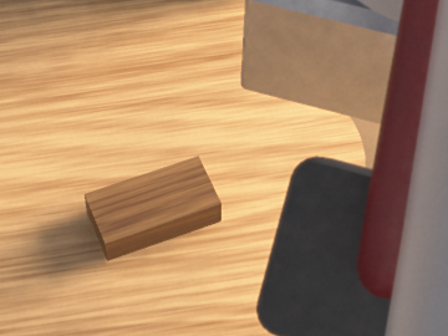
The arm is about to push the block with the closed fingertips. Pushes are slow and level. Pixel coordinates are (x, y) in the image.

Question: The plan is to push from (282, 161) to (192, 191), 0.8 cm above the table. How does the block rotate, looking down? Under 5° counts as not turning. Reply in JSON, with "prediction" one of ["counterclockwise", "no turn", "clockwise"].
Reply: {"prediction": "no turn"}
